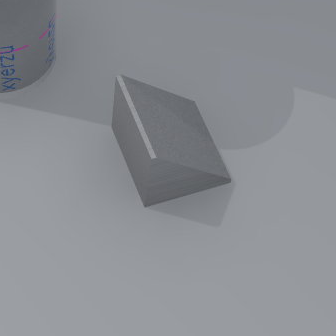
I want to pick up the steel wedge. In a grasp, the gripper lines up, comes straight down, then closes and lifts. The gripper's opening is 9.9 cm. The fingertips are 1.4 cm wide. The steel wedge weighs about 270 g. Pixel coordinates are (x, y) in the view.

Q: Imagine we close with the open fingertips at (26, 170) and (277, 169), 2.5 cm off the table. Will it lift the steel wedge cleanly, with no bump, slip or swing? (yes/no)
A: no
